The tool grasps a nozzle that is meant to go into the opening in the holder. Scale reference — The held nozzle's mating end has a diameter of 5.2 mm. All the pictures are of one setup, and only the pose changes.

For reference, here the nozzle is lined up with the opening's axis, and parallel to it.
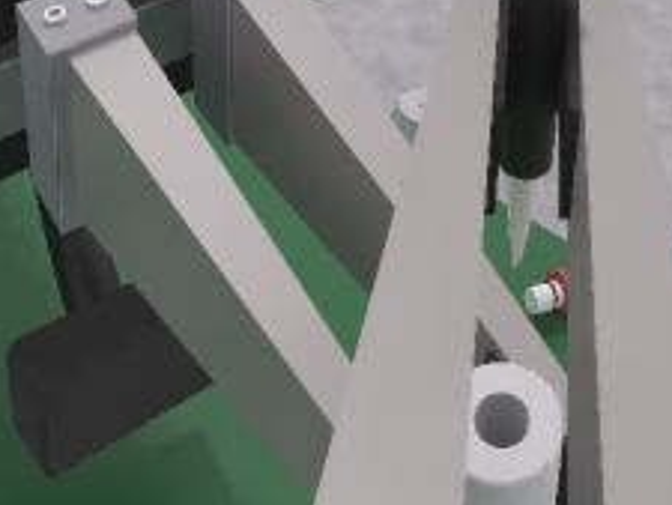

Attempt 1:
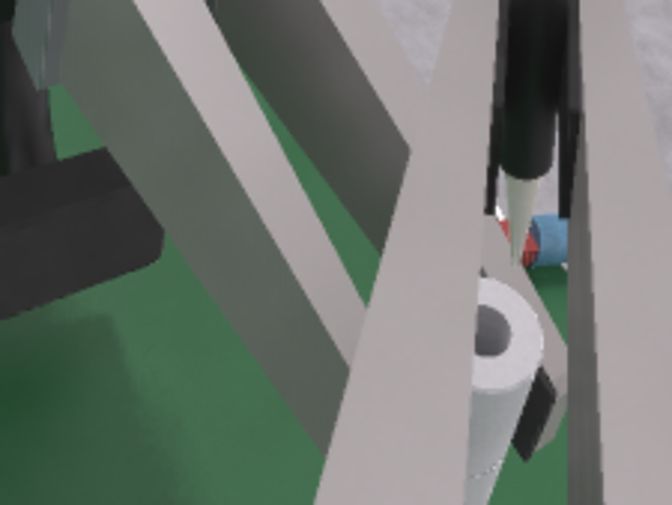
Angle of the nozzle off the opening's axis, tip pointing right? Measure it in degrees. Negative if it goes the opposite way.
10.4

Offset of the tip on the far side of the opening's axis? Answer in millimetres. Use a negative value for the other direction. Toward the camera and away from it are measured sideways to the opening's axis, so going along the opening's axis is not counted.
-5.2
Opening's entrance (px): [484, 330]
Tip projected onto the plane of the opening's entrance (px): [480, 366]
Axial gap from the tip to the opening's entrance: 19.9 mm
